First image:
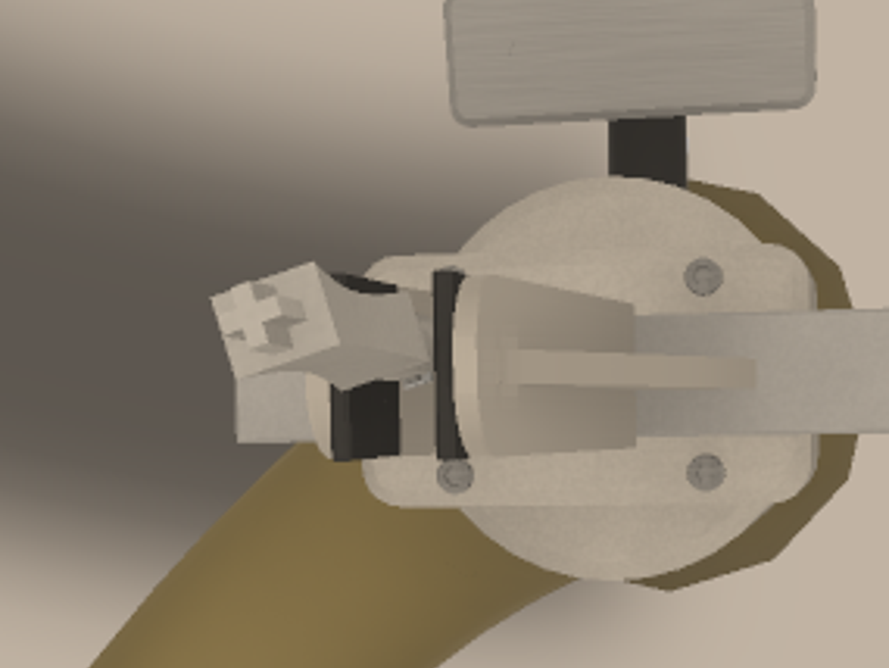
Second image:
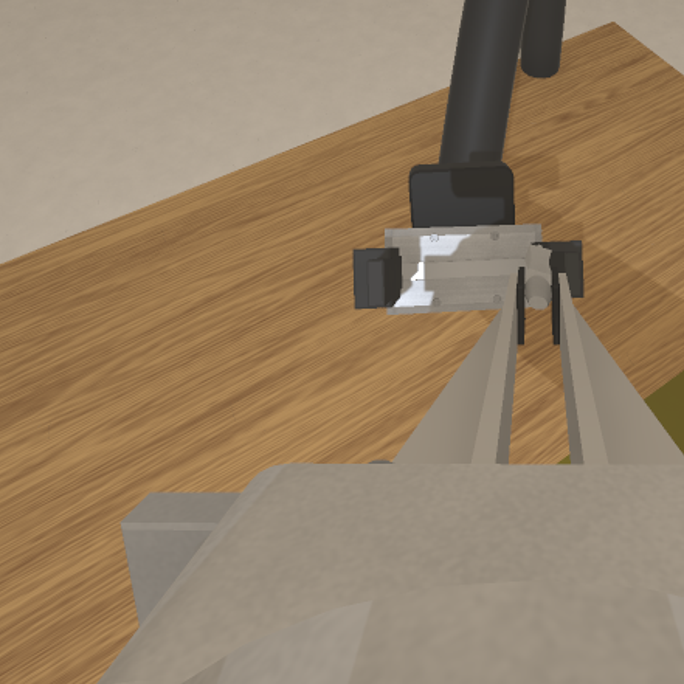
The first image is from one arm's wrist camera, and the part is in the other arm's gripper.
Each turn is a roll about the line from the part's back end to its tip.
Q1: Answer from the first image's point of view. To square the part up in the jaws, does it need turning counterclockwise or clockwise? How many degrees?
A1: 17° clockwise

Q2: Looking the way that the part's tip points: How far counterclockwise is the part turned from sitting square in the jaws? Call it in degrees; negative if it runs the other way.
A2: -17

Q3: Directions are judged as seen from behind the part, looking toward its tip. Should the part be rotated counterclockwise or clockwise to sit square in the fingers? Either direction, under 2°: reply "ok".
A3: counterclockwise
